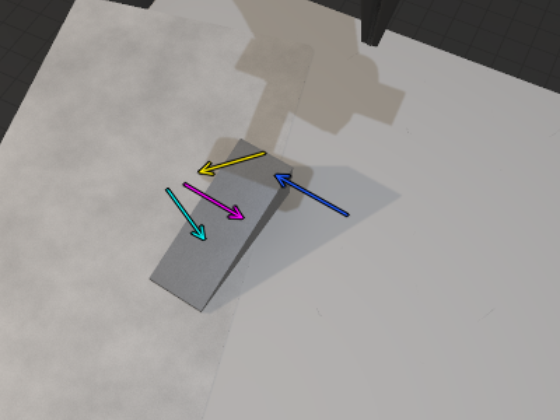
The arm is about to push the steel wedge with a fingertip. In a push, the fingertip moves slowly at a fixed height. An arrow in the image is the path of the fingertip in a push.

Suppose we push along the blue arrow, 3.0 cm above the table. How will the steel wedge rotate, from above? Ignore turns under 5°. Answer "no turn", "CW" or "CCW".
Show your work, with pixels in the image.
The push goes from (347, 215) to (276, 175).
In the image, it goes mostly left.
The center of mass is at (234, 210). Projected to the push's height, it's at (234, 197).
The push's line passes above the center of mass.
Pushing left, above the center of mass, turns it counterclockwise.
Answer: CCW
